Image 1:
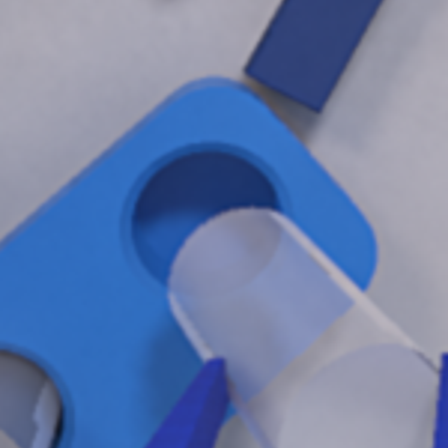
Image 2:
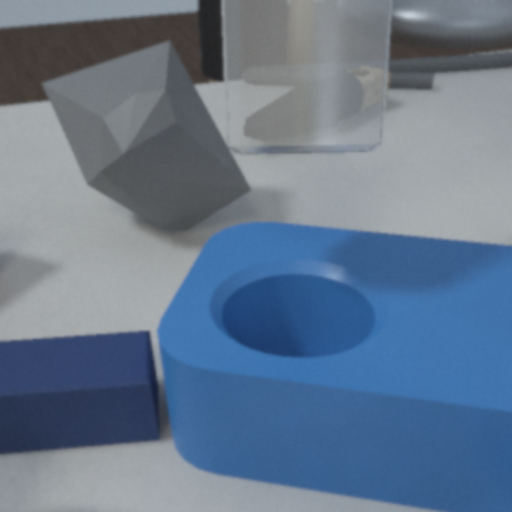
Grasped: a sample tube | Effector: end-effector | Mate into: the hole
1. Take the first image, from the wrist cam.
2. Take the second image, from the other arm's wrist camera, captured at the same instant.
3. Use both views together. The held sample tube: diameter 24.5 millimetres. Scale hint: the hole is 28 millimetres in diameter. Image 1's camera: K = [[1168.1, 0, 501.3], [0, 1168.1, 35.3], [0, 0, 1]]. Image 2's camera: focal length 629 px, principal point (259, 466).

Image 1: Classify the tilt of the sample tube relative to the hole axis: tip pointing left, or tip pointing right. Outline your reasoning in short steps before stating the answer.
Tip at (239, 274)
50 mm back along its center line: (358, 421)
If it were straight, that would be at (255, 368)
The difference has a component of 105.8 px right
At about 7.7 px/mm, that's 105.8 / 7.7 = 13.7 mm
Its back end leans asin(13.7 / 50) = 16° that way, so its tip points left
So: Left
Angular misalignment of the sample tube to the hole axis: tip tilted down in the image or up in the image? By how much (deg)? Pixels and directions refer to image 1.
Up, 11°
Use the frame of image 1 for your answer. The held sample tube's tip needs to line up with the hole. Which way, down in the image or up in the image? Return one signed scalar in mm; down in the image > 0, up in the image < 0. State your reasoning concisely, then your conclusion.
Tip at (239, 274), hole at (208, 226)
Gap along the axis ≈ 23.7 mm
Pushed straight in, it lands at (234, 244)
Its miss has a component of 19.6 px down in the image
Scale that way ≈ 5.24 px/mm
Offset = 19.6 / 5.24 = 3.7 mm
So: -3.7
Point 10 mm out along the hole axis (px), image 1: (209, 237)
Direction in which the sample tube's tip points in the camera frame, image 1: [-0.51, -0.22, 0.83]
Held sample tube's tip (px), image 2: (304, 152)
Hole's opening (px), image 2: (298, 303)
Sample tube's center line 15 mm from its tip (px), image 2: (305, 39)
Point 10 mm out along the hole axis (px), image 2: (300, 251)
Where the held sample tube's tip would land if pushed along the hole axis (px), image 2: (298, 286)
